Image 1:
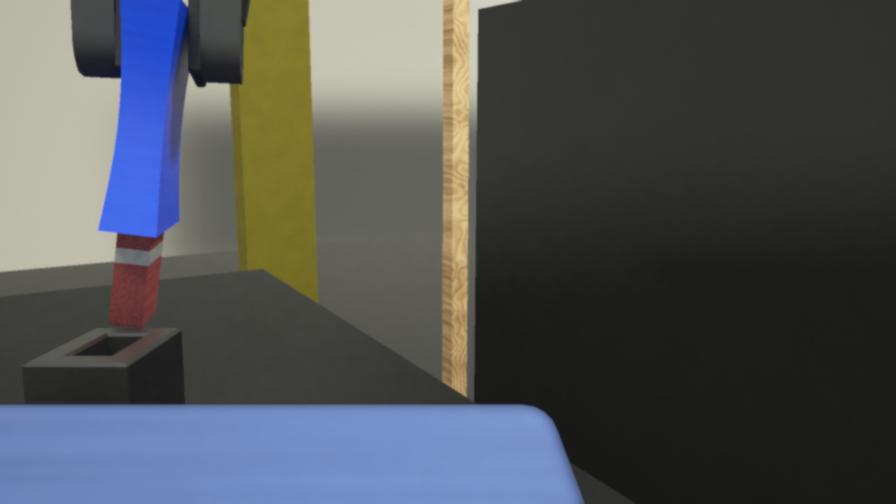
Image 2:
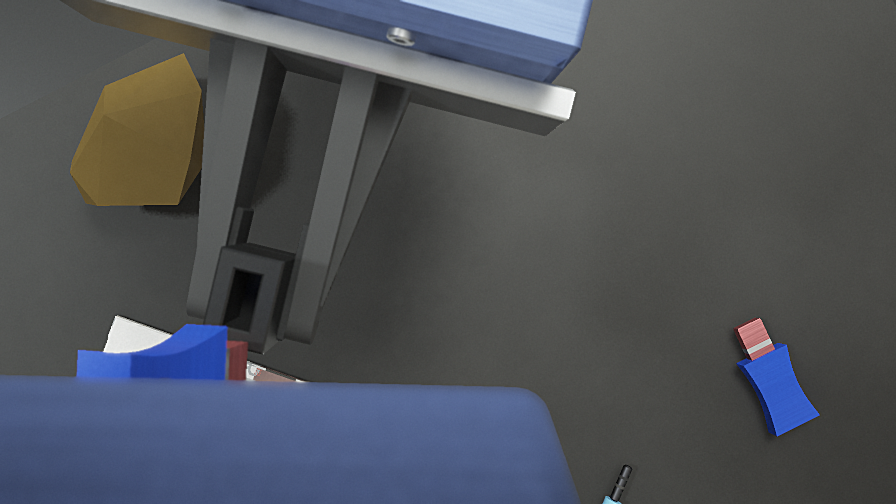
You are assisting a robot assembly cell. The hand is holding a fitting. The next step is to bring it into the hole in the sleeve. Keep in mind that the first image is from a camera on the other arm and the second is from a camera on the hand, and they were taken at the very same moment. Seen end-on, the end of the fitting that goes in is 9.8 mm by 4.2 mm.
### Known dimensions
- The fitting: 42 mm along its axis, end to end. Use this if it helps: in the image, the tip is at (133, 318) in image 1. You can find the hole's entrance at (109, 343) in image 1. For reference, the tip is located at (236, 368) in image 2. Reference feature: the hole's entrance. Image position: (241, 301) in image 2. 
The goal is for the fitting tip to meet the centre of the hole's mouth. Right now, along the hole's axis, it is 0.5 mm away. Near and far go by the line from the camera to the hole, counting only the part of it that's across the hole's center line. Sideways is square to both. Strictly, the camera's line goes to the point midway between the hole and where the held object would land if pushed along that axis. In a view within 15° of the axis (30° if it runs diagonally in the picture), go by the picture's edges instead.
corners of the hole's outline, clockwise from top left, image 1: (67, 355), (108, 333), (146, 333), (110, 355)
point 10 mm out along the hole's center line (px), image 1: (104, 263)
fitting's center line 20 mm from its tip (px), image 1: (147, 174)
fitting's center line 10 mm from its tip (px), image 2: (212, 378)
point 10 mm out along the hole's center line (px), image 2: (226, 307)
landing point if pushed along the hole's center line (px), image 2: (236, 367)
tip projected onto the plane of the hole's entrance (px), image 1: (133, 322)
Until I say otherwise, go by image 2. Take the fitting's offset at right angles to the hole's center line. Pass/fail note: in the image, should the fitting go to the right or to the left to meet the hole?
To the right
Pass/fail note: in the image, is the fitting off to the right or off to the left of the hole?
Off to the left
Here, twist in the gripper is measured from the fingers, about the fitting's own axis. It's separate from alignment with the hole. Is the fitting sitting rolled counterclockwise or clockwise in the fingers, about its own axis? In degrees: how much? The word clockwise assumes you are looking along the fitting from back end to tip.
1 degree clockwise
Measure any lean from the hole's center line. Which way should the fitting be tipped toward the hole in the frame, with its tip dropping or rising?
rising
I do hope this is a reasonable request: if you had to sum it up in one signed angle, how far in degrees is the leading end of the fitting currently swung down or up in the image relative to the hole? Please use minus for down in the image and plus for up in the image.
-2°
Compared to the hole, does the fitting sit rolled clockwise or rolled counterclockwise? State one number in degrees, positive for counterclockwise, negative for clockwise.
11
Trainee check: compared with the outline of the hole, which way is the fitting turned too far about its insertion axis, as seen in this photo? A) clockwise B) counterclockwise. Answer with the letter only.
B
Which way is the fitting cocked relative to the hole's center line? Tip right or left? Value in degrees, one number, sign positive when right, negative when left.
8
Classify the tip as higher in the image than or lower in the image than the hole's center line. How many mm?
12.0 mm lower
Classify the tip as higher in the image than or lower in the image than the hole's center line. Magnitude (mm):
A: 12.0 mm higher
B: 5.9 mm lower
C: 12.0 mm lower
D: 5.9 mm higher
C
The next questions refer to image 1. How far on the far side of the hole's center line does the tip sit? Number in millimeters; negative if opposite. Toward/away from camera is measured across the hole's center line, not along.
11.6
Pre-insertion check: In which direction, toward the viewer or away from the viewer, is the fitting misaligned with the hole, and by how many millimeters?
Away from the viewer, 11.6 mm
